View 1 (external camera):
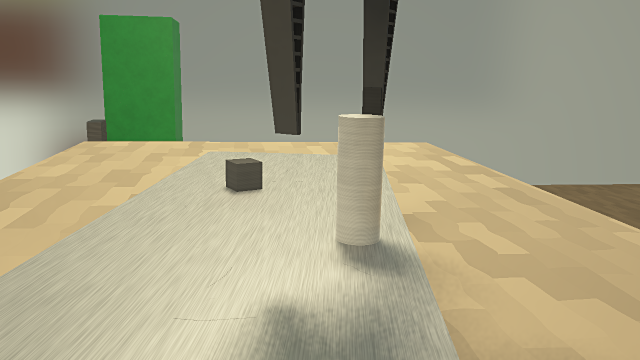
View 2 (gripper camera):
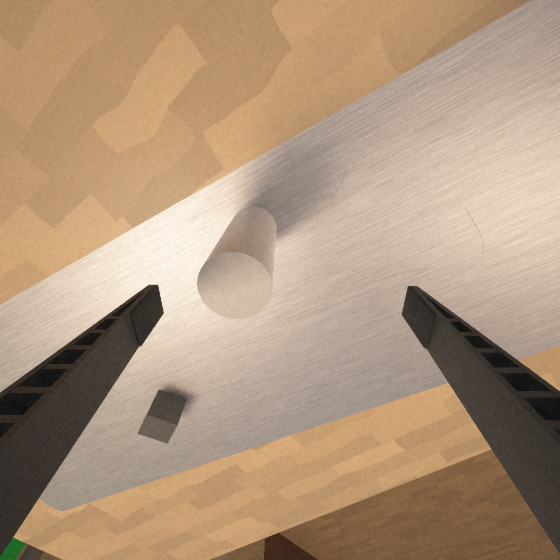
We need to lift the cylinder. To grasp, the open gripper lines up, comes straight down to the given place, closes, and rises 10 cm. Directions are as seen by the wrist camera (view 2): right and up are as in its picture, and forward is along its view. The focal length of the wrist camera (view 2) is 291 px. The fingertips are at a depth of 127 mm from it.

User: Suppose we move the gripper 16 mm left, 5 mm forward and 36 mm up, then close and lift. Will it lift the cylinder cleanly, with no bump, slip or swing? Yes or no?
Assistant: No

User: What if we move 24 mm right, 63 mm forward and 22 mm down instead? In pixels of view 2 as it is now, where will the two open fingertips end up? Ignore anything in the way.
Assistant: [237, 325] and [400, 327]

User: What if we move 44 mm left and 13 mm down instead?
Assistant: [60, 327] and [302, 329]

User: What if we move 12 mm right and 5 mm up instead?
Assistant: [189, 288] and [432, 289]

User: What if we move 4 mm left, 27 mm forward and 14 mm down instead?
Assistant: [175, 322] and [375, 324]

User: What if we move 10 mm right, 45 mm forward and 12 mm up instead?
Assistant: [209, 274] and [389, 275]

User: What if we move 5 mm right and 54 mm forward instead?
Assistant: [205, 293] and [375, 294]

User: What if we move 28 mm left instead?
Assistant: [97, 299] and [339, 300]
